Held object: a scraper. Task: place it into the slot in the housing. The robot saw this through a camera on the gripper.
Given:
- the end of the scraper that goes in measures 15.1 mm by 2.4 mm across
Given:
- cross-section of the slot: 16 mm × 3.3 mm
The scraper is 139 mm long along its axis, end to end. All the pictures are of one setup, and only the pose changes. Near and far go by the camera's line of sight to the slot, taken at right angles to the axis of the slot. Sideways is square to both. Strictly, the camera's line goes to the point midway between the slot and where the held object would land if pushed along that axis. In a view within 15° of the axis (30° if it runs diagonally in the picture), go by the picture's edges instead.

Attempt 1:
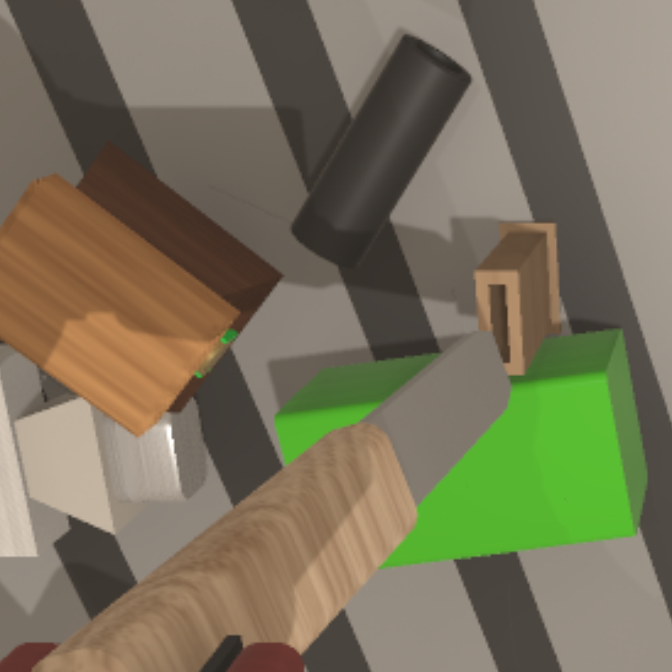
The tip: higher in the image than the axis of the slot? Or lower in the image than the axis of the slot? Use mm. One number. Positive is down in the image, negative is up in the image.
2

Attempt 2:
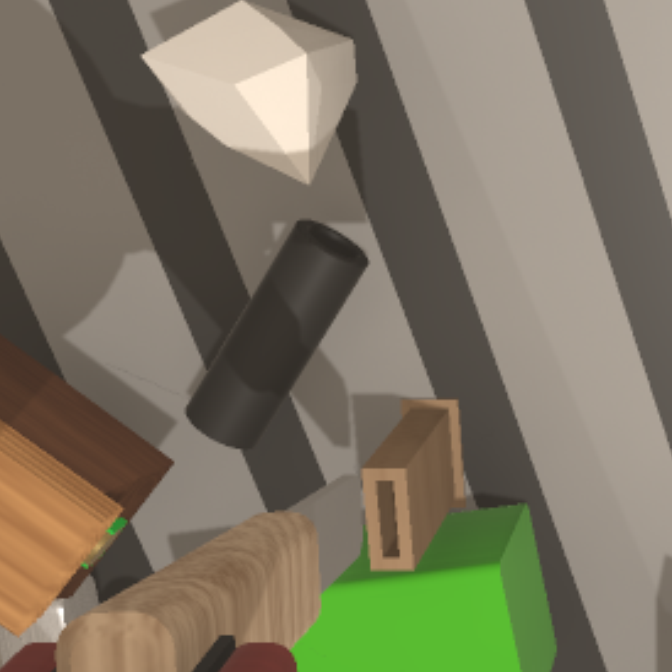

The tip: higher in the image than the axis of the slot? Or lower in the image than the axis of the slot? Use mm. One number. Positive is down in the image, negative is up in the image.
-4

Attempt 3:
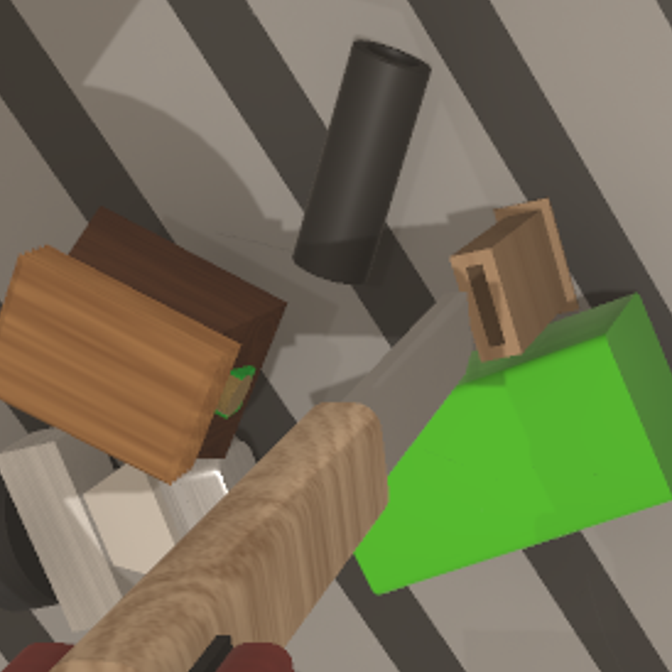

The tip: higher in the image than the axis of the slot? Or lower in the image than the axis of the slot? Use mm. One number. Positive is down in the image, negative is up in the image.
0

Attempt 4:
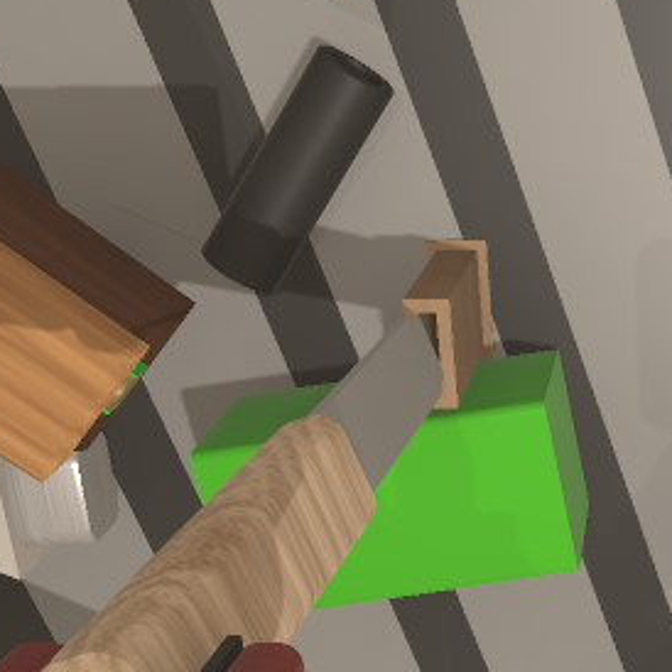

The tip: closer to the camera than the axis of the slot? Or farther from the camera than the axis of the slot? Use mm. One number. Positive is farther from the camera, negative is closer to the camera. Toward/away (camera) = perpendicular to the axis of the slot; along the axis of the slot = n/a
-1

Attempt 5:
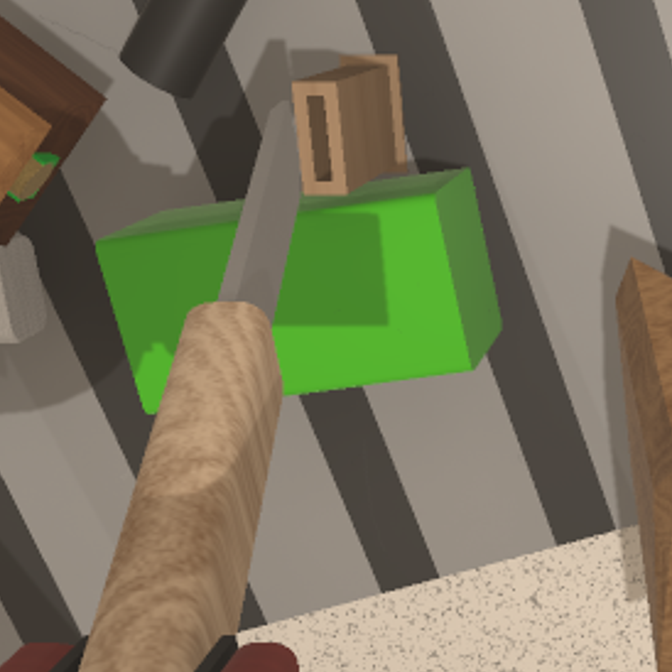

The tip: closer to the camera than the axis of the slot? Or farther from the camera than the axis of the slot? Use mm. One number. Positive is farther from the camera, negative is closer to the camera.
-6

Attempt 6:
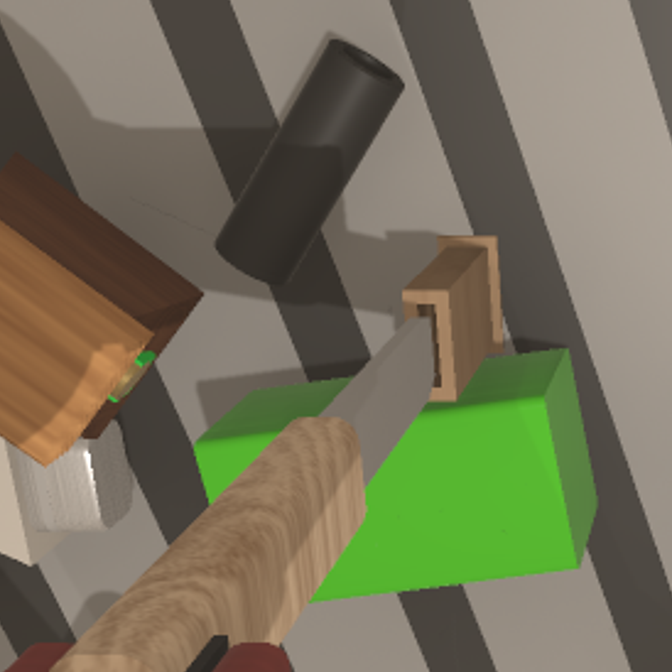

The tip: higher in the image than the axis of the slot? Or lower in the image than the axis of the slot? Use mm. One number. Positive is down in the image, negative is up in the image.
0

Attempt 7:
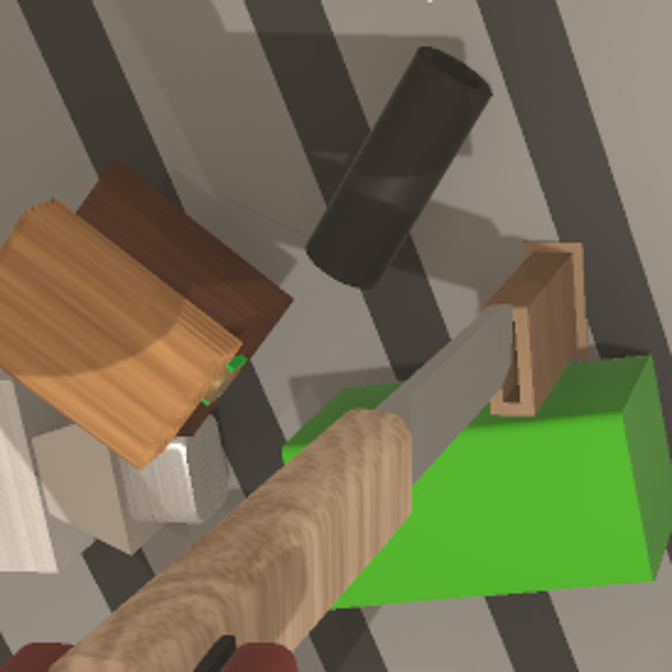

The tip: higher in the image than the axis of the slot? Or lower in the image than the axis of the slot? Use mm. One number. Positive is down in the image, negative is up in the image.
-6

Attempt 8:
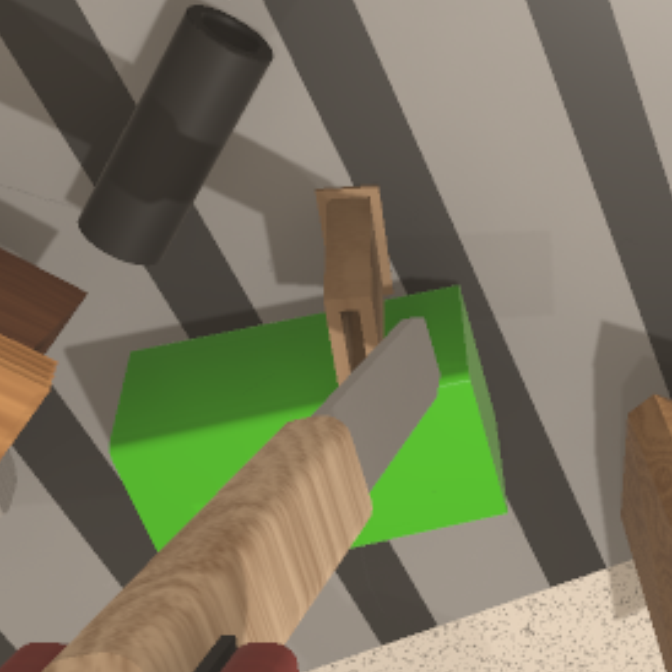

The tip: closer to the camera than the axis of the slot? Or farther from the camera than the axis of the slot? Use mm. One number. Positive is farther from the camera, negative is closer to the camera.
-2
